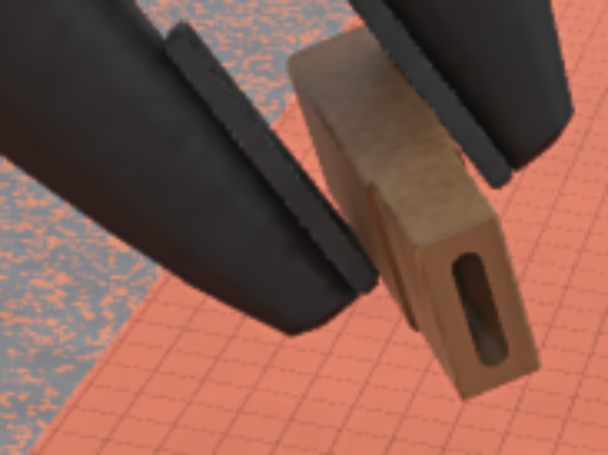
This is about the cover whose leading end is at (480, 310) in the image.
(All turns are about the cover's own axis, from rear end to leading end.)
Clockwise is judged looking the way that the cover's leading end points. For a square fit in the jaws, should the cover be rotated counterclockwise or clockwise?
clockwise

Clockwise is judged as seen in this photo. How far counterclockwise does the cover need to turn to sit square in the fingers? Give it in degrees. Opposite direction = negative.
19

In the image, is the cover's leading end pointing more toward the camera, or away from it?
toward
